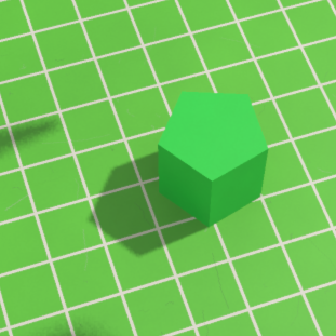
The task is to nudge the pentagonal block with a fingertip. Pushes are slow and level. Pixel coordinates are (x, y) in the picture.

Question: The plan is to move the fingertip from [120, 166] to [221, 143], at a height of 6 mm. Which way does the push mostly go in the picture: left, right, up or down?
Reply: right

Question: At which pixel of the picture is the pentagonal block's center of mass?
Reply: [211, 156]

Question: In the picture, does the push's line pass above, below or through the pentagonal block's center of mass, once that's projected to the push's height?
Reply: Above it

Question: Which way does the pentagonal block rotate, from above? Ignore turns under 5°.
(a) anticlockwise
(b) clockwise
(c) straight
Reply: b
